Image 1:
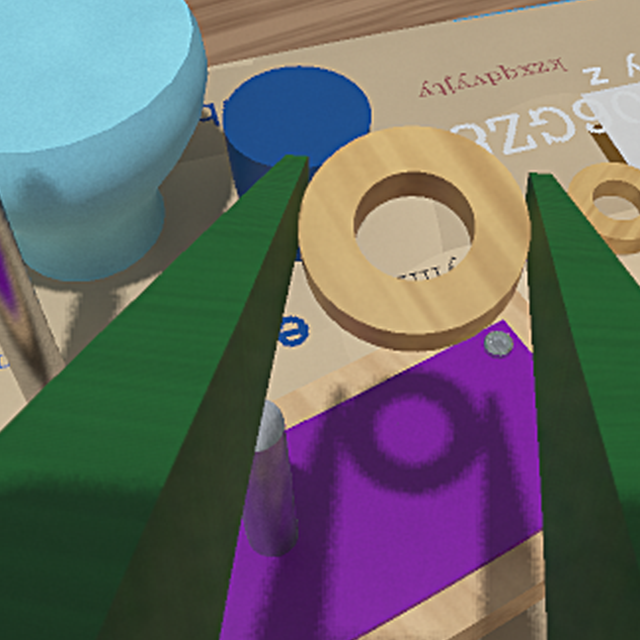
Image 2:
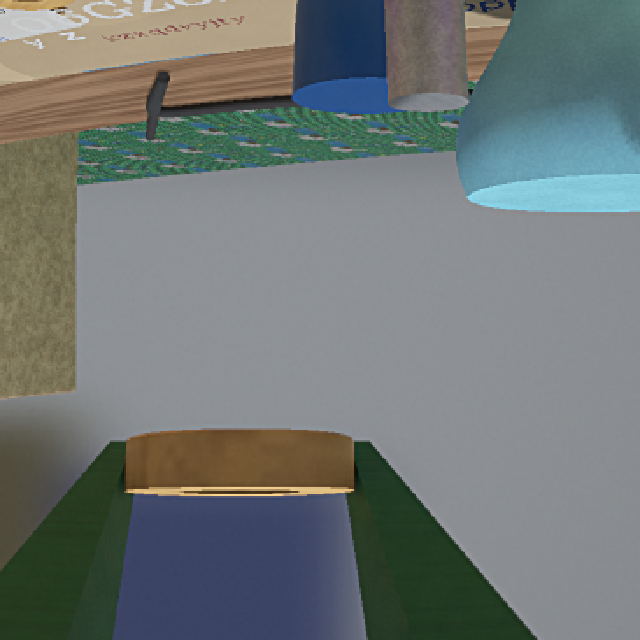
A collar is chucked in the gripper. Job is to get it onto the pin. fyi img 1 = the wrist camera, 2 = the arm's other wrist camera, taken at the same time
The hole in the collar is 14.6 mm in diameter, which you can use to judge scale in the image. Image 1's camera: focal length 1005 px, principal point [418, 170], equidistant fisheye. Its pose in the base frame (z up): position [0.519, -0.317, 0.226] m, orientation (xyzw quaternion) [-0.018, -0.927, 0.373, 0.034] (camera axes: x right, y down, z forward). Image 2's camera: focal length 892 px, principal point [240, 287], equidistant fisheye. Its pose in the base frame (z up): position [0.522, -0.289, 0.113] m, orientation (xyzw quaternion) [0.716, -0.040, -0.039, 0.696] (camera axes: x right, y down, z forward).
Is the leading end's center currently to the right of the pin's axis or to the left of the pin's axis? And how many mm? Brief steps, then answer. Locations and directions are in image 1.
Leading end at [413, 247], pin at [252, 424]
Gap along the axis ≈ 41.3 mm
Pushed straight on, it lands at [400, 413]
Its miss has a component of 148.6 px to the right
Scale that way ≈ 6.37 px/mm
Offset = 148.6 / 6.37 = 23.3 mm
So: right, 23.3 mm
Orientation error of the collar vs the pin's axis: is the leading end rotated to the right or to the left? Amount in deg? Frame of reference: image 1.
right, 2°
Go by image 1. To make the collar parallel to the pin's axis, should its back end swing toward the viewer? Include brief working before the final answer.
If it were straight, the collar would be seen about 40° from end-on
It's seen about 26° from end-on
Its back end leans 40 - 26 = 14° toward the viewer, so its leading end points away from the viewer
So: no
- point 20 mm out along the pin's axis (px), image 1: [241, 354]
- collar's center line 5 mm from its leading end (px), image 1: [414, 229]
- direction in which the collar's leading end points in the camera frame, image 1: [-0.03, 0.50, 0.86]
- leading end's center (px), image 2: [239, 440]
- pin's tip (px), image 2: [428, 102]
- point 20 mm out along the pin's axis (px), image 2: [431, 266]
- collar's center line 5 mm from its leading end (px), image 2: [240, 481]
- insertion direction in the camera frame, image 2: [0.00, -1.00, 0.03]
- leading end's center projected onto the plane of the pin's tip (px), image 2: [239, 107]
